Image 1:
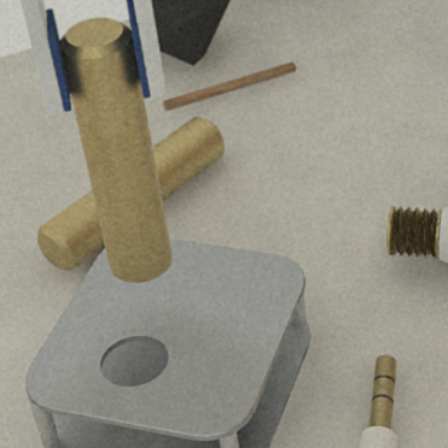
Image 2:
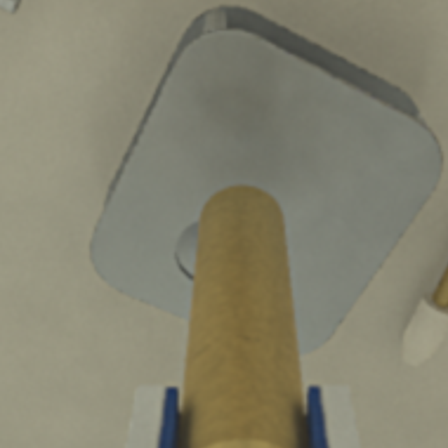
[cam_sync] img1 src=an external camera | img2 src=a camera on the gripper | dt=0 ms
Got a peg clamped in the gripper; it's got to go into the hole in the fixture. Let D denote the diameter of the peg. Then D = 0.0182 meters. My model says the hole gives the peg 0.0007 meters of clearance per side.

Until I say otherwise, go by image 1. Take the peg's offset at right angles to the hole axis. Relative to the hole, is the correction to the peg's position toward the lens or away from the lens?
Toward the lens
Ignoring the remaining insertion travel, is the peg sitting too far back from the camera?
Yes.
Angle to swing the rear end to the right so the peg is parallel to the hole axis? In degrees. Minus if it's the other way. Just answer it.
0.0
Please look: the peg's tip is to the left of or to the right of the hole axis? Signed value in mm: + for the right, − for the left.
7.7
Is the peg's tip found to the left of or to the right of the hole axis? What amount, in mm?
Right, 7.7 mm
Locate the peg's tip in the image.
(142, 265)
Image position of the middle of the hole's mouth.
(134, 360)
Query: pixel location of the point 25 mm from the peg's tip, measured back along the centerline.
(128, 199)
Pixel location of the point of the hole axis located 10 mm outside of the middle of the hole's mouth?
(128, 336)
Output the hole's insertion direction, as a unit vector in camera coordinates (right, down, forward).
[0.07, 0.79, 0.62]
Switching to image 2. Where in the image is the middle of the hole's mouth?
(214, 253)
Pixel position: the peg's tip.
(241, 219)
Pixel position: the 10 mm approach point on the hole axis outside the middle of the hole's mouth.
(213, 273)
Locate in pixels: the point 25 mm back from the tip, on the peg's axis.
(242, 280)
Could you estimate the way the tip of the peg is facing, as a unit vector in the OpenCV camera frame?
[0.00, -0.47, 0.88]
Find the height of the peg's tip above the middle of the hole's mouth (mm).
18.3 mm
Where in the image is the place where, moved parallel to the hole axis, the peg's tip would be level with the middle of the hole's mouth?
(241, 184)
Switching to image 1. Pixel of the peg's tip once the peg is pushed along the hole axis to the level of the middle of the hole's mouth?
(151, 311)
